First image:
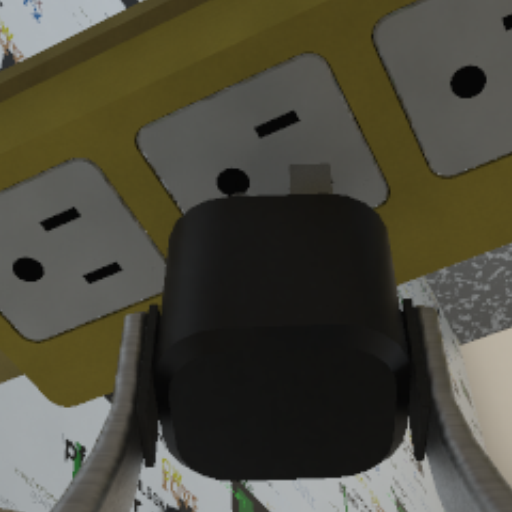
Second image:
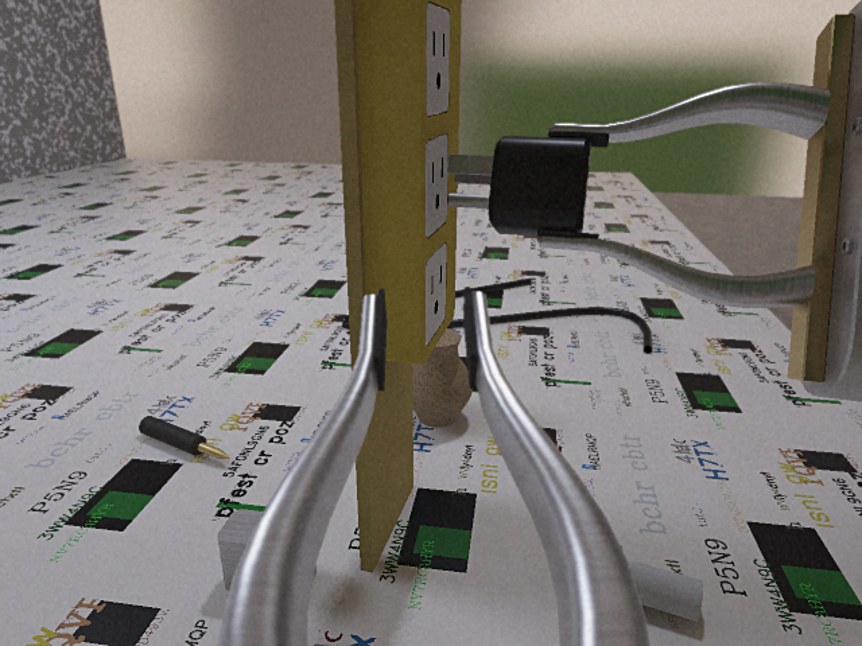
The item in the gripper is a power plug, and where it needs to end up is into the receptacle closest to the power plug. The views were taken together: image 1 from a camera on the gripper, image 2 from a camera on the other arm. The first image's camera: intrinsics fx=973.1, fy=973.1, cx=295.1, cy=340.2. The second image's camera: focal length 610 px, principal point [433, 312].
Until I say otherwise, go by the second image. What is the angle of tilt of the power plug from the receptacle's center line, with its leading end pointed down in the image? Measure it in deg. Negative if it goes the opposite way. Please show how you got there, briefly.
Leading end at [450, 183]
30 mm back along its center line: [535, 187]
If it were straight, that would be at [535, 187]
The difference has a component of 0.0 px up in the image
At about 2.98 px/mm, that's 0.0 / 2.98 = 0.0 mm
Its tail end leans asin(0.0 / 30) = 0° that way
Answer: 0
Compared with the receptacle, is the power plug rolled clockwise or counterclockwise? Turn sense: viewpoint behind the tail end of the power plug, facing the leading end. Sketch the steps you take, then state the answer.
Across its leading end, its midline runs from [447, 206] to [452, 160]
Matched to the receptacle, that would run from [449, 206] to [450, 159]
So it's rolled about 24° clockwise
Answer: clockwise
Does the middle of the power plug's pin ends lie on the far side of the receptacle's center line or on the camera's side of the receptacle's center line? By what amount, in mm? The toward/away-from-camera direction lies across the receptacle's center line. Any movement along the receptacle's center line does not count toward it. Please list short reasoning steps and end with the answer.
The second image: leading end at [450, 183], receptacle at [437, 184]
The first image: leading end at [278, 201], receptacle at [265, 168]
Let g be the gap along the axis, d the offset away from the second image's camera, and s the offset downward in the second image
s ≈ -0.7 mm
In the second image it looks 4.5 mm out along the axis: 0.97 g + 0.25 d = 4.5
In the first image it looks 5.3 mm out along the axis: 0.54 g + 0.81 d + 0.24 s = 5.3
Solving: g = 3.5 mm, d = 4.4 mm
Answer: far side, 4.4 mm
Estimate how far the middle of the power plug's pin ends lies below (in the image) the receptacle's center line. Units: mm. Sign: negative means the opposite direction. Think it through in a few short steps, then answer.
Leading end at [450, 183], receptacle at [437, 184]
Gap along the axis ≈ 3.5 mm
Pushed straight in, it lands at [440, 183]
Its miss has a component of 2.1 px up in the image
Scale that way ≈ 2.89 px/mm
Offset = 2.1 / 2.89 = 0.7 mm
Answer: -0.7
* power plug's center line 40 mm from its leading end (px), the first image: [282, 378]
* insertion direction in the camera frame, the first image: [-0.03, -0.68, 0.73]
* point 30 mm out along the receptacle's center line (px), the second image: [523, 189]
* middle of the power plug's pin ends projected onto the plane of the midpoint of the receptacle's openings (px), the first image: [277, 189]
